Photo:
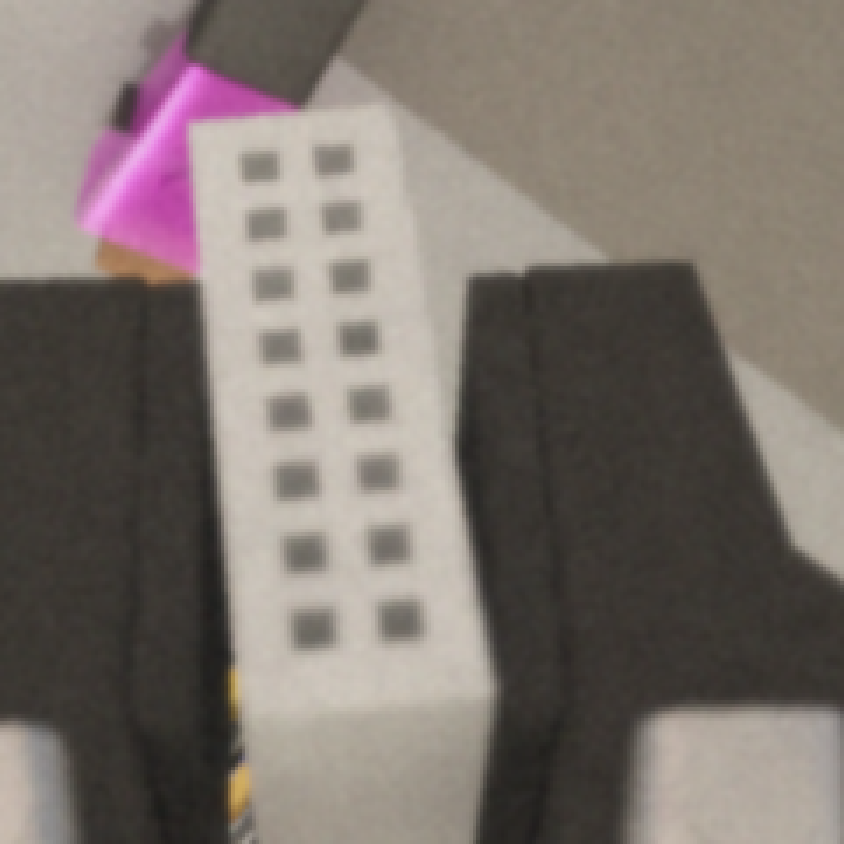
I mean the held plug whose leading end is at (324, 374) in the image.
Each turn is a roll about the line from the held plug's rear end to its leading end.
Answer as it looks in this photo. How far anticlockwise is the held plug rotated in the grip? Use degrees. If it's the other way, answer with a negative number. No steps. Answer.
5

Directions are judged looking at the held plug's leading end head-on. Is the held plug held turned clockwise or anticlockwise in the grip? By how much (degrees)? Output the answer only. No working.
Anticlockwise, 5 deg

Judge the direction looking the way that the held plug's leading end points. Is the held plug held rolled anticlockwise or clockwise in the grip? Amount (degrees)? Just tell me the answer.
Clockwise, 5 deg

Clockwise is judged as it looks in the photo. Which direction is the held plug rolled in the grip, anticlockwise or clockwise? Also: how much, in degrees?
Anticlockwise, 5 deg

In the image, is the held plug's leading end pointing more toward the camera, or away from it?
Toward
